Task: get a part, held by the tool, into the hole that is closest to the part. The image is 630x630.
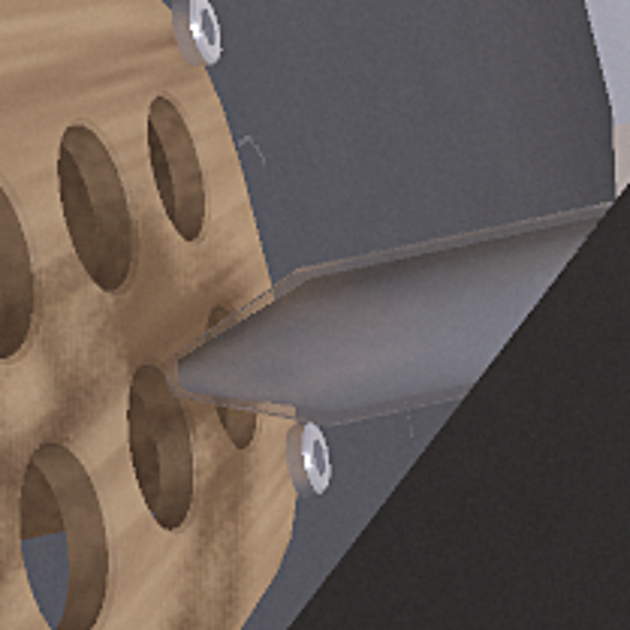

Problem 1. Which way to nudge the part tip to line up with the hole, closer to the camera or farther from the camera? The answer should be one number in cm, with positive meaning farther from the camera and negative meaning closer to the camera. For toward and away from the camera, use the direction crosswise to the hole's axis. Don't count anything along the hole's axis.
+0.17
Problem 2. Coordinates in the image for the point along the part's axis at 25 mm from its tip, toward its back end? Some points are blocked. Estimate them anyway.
[508, 306]
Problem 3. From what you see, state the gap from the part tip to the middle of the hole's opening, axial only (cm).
0.21 cm
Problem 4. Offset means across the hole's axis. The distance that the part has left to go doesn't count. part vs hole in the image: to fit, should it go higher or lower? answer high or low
low
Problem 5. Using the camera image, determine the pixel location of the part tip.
[173, 377]
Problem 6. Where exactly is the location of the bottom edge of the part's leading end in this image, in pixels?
[177, 396]
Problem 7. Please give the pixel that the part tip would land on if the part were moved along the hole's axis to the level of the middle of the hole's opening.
[145, 383]
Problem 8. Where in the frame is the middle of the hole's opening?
[165, 445]
